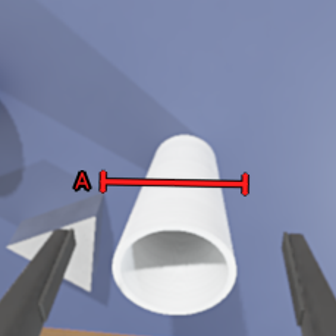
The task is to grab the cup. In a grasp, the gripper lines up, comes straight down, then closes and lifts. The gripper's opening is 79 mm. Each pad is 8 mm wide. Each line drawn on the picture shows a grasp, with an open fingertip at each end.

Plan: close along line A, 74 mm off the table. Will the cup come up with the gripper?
No.
